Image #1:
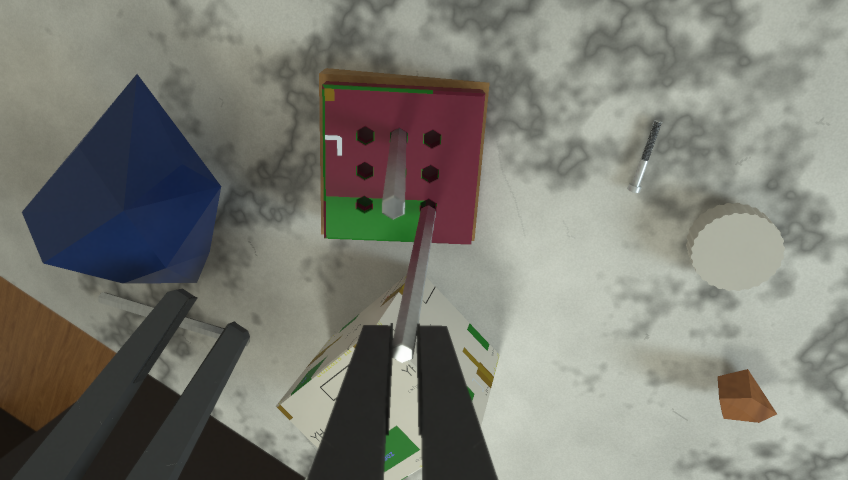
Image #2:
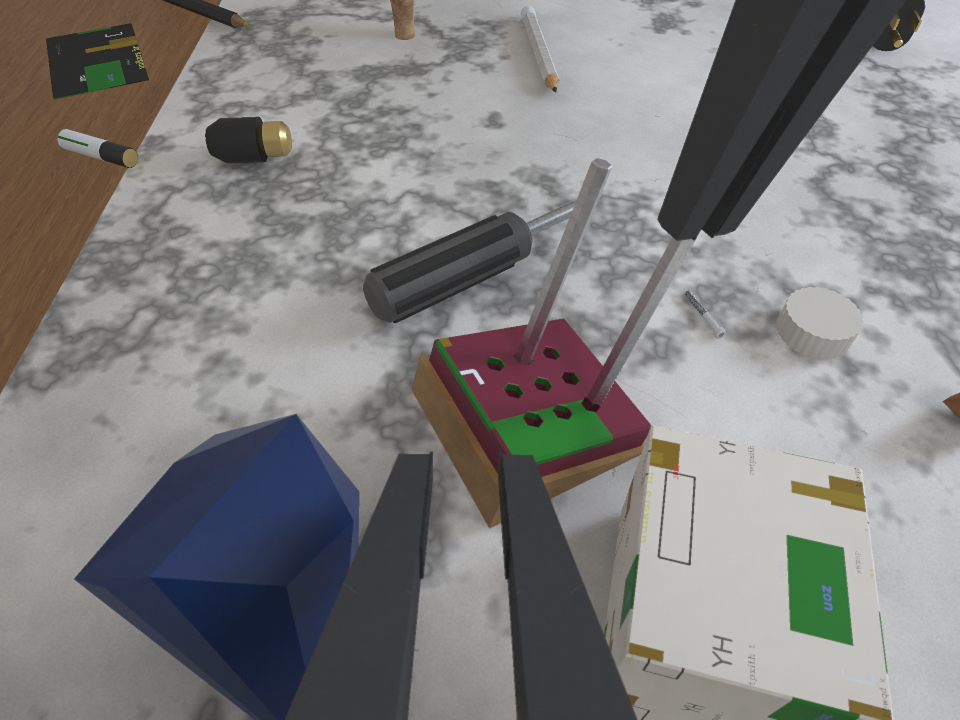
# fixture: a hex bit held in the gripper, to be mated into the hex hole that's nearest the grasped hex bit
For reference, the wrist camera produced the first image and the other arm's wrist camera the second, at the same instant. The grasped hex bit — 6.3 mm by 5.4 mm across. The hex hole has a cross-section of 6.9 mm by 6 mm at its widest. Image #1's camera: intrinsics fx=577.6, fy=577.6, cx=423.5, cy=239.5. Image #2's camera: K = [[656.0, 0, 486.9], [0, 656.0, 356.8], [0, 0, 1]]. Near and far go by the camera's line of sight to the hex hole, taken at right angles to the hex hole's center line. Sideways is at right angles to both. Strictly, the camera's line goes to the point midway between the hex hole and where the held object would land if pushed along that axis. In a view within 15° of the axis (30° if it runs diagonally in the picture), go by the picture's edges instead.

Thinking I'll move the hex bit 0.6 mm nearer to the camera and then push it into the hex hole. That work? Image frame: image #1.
No. Tilt the hex bit's tail end 6 degrees to the right and 4 degrees nearer to the camera, pivoting on its leading end. Then make that move, and slide it straight in.
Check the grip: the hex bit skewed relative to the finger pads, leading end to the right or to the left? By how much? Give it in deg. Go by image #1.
right, 6 degrees
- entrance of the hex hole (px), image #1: (428, 207)
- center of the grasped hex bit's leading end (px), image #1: (428, 212)
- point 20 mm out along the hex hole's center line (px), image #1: (429, 226)
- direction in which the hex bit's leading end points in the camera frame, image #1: [0.08, -0.45, 0.89]
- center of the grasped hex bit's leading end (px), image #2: (595, 398)
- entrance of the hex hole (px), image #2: (590, 404)
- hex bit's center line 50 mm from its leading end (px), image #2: (652, 294)
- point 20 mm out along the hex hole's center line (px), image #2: (612, 363)
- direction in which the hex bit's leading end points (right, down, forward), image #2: [-0.20, 0.63, 0.75]
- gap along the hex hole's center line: 3.8 mm
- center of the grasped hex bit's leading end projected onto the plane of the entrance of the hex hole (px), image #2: (591, 405)
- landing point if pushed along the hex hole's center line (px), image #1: (428, 209)
